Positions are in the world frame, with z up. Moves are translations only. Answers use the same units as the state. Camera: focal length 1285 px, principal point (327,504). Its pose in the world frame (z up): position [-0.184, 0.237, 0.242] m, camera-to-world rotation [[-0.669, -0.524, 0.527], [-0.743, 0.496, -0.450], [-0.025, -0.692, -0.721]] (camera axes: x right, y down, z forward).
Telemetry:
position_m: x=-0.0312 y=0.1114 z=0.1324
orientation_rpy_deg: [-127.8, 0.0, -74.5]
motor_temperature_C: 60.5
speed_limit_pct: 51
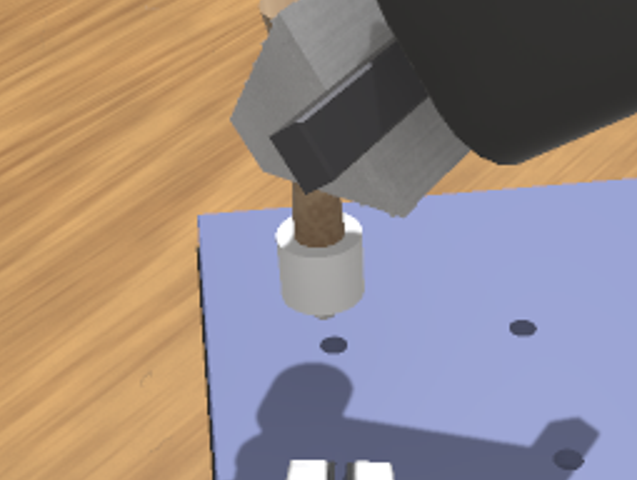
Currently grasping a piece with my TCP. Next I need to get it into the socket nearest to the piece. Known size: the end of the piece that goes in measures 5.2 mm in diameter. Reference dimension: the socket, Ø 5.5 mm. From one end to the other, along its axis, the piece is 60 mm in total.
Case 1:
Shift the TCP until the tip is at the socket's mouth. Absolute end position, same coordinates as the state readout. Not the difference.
x=-0.0294 y=0.1077 z=0.1215
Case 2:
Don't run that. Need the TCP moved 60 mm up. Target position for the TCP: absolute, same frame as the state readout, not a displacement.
x=-0.0312 y=0.1114 z=0.1924
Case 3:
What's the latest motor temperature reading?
60.5 C
